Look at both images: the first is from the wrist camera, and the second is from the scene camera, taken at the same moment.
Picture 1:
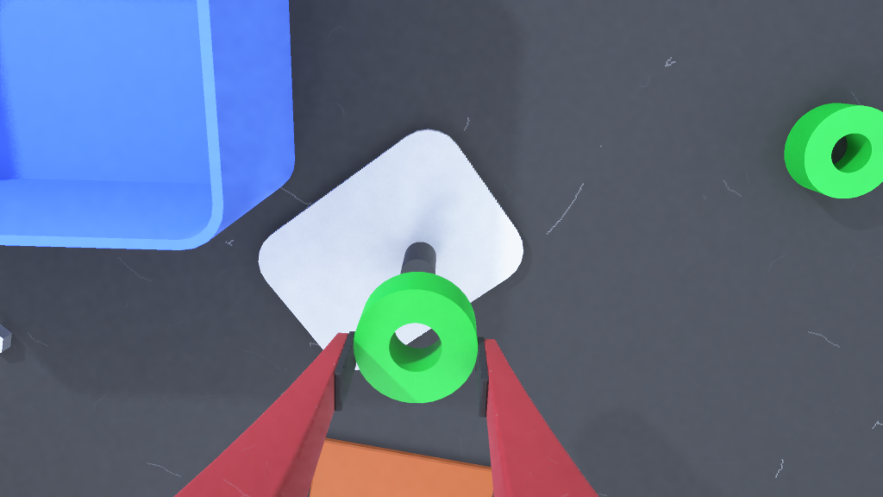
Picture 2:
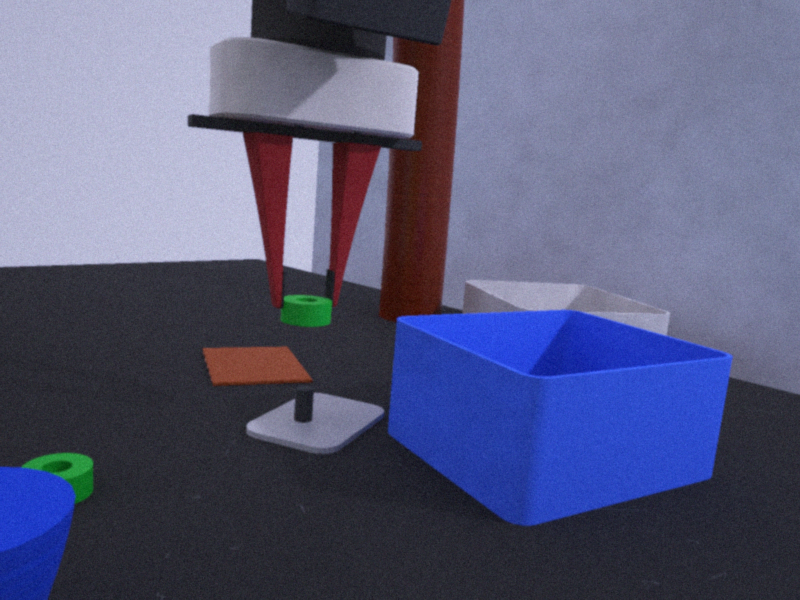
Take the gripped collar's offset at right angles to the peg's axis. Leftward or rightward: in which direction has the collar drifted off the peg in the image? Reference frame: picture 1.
Rightward
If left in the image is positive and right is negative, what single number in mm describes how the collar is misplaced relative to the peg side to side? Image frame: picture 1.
-2 mm
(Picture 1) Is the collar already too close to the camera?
Yes
